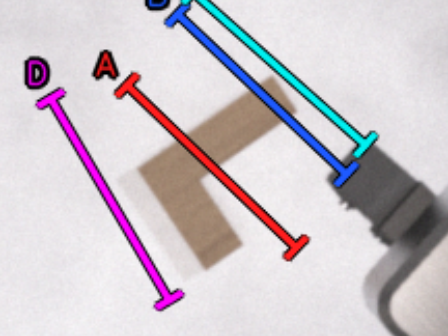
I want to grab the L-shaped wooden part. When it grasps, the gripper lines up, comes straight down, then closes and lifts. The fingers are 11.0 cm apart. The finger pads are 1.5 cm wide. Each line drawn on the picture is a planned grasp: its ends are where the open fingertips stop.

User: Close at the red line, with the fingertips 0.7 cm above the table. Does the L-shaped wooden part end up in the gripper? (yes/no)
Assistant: yes
